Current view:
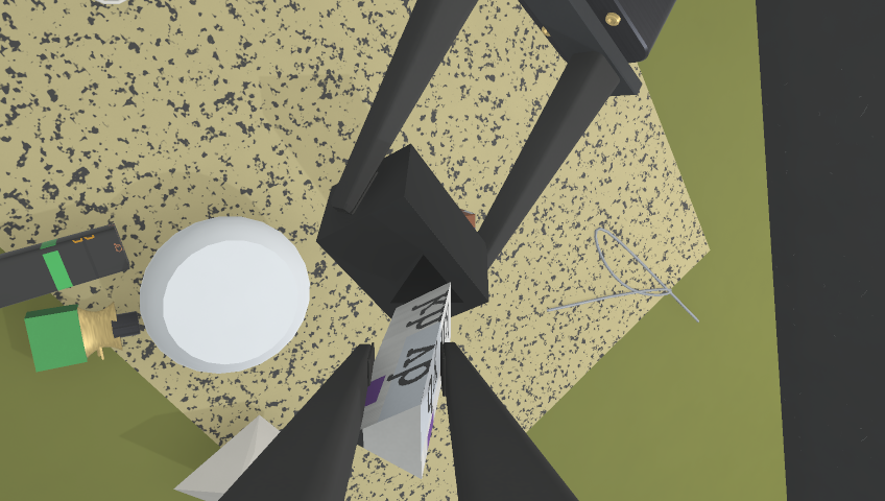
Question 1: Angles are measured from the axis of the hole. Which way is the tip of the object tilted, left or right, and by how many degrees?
Right, 6 degrees
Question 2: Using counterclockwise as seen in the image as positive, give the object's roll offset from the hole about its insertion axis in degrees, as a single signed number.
-31
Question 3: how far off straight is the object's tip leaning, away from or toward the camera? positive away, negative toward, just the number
+19°
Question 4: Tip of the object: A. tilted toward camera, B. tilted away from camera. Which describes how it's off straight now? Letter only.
B
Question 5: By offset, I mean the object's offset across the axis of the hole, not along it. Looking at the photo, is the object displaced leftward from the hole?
No
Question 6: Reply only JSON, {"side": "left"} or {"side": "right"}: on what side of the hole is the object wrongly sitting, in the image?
{"side": "right"}
